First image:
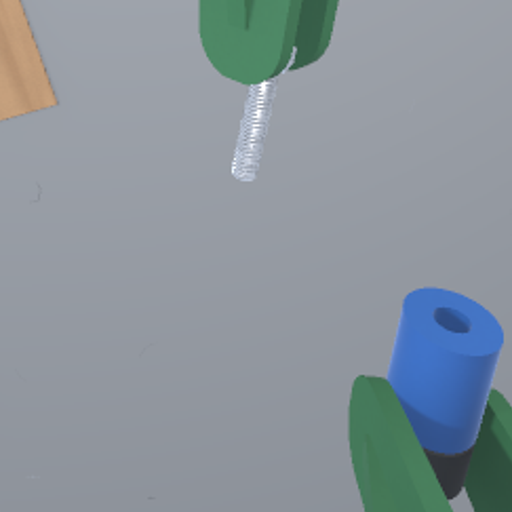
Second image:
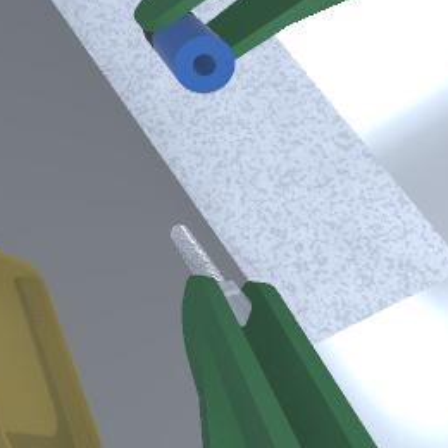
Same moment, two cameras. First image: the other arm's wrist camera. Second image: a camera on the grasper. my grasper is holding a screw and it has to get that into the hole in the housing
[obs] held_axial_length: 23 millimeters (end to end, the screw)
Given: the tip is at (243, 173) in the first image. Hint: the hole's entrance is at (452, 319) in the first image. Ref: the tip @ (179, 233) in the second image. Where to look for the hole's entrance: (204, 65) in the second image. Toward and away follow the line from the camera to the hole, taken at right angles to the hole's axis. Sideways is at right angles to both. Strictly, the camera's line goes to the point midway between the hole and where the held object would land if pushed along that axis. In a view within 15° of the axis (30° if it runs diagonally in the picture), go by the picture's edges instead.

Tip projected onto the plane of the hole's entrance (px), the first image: (241, 188)
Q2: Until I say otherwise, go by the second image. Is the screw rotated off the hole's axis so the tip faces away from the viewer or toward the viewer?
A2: Away
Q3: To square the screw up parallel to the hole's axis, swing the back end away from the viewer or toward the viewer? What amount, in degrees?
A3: 3° away
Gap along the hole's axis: 2.7 mm
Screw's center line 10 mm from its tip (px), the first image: (255, 120)
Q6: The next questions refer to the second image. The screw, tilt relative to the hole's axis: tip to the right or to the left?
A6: Left
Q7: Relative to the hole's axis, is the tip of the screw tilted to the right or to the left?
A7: Left
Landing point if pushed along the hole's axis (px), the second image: (175, 225)
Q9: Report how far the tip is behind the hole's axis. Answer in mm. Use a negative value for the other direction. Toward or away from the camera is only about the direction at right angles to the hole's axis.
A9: 26.1
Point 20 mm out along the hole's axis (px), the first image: (486, 181)
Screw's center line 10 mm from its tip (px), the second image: (199, 263)
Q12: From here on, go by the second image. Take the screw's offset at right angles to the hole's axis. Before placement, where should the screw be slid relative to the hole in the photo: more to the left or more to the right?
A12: It should be slid more to the right.
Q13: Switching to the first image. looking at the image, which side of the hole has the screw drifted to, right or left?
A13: left
